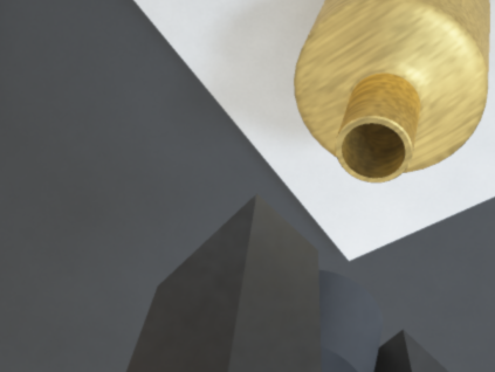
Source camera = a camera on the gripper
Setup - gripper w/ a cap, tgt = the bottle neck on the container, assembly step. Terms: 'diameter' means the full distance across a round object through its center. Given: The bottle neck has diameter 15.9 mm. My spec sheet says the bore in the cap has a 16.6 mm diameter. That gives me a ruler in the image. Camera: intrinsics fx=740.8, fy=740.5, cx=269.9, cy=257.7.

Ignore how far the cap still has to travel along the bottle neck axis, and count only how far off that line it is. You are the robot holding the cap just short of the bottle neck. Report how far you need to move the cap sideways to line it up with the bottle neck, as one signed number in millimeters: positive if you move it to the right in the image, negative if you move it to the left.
+1.5 mm

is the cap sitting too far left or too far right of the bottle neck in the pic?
too far left

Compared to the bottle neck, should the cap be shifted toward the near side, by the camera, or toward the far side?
Toward the near side, 4.5 mm.

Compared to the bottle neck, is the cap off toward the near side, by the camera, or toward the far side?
Toward the far side, 4.5 mm.

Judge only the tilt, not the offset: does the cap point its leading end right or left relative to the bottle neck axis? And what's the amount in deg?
Right, 1°

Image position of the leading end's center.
(322, 315)

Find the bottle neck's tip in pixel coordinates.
(373, 151)

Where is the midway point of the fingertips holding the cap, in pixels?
(309, 327)

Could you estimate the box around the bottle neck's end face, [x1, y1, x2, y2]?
[334, 116, 412, 183]

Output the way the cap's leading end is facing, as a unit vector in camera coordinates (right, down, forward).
[0.25, -0.62, 0.74]

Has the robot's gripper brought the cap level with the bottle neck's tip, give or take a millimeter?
No

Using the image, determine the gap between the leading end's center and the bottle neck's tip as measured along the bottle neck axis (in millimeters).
45.1 mm
